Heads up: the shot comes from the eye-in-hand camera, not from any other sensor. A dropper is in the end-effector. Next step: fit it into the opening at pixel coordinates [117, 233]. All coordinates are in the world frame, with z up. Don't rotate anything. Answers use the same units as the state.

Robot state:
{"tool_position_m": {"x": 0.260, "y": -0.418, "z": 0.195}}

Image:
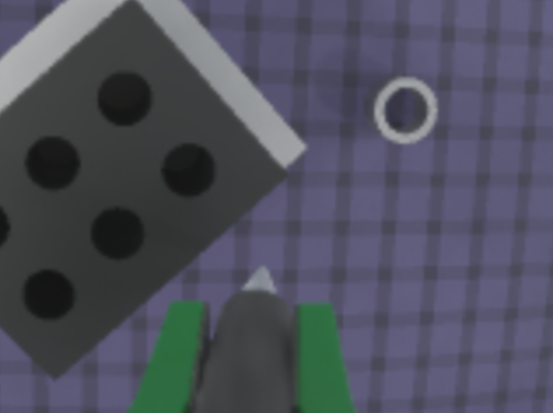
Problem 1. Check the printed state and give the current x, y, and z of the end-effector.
{"x": 0.260, "y": -0.418, "z": 0.195}

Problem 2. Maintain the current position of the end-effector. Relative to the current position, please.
{"x": 0.000, "y": 0.000, "z": 0.000}
